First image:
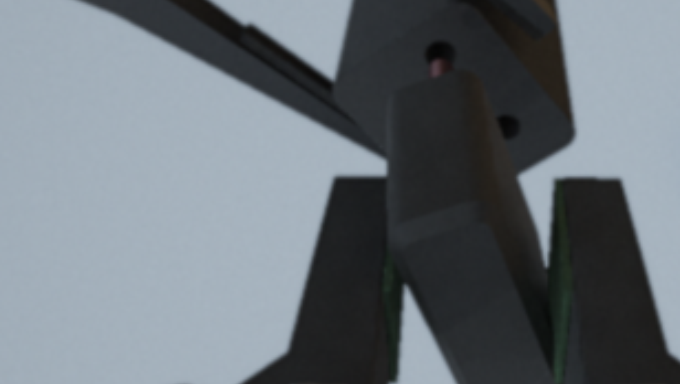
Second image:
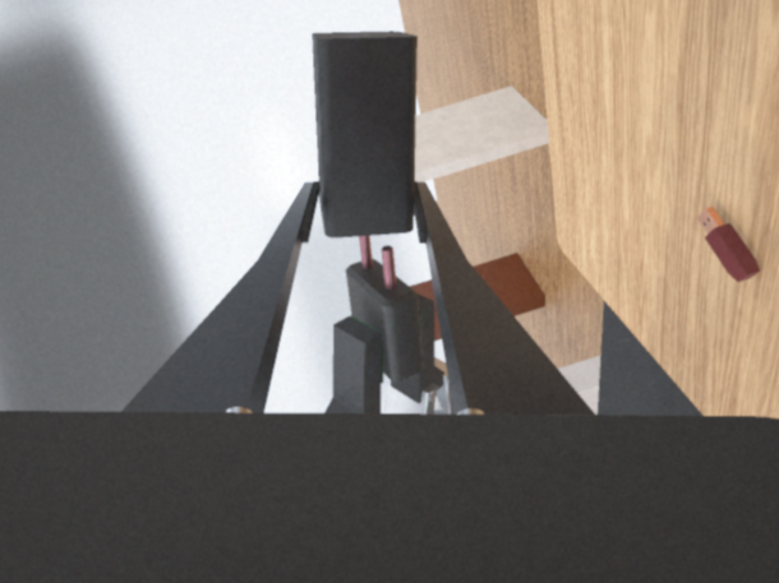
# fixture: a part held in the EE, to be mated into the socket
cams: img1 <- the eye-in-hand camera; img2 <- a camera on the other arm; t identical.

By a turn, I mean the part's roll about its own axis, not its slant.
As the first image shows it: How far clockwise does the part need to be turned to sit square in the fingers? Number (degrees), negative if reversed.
19

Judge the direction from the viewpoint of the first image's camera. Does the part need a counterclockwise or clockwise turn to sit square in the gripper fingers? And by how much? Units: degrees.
19° clockwise

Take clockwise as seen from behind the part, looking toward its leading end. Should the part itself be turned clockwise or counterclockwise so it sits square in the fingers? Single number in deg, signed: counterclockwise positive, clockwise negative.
-19
